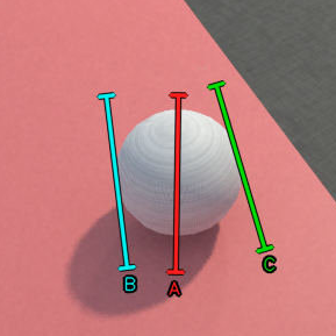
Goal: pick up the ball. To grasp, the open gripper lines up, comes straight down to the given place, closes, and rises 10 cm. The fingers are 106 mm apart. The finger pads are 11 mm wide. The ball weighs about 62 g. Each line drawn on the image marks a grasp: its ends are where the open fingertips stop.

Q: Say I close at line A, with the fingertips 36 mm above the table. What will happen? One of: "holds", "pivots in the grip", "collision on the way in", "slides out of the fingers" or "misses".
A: holds
